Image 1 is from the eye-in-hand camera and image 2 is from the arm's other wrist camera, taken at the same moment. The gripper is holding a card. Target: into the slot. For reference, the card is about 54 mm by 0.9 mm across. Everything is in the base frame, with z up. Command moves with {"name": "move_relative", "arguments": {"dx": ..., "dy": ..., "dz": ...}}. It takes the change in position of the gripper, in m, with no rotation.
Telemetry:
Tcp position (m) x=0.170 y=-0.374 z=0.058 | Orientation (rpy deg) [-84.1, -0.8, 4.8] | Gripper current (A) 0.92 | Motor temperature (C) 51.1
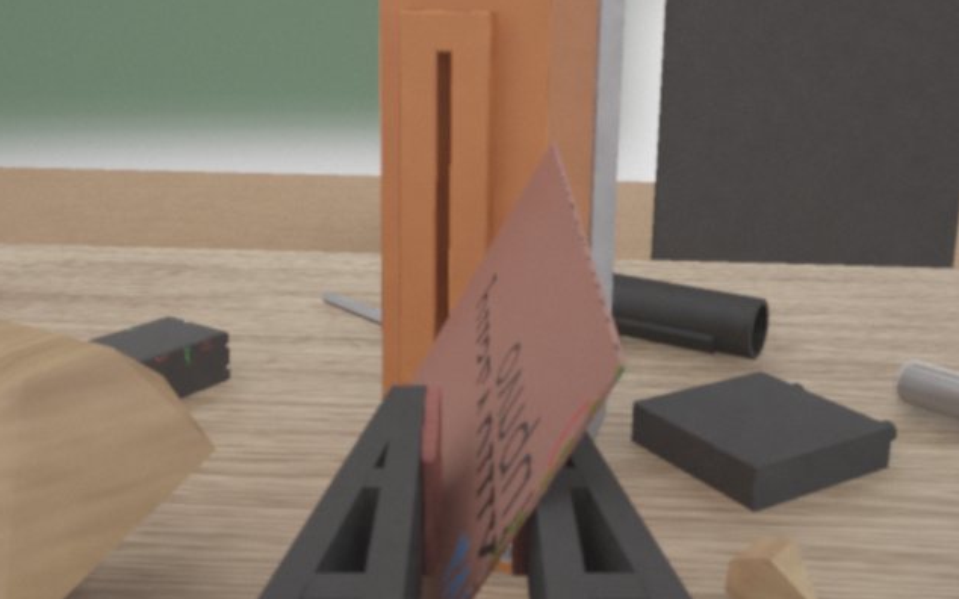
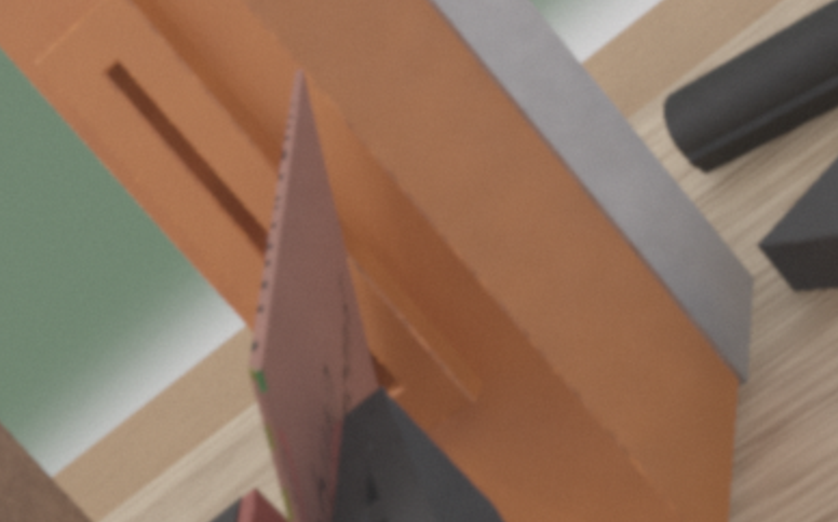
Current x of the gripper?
0.170 m
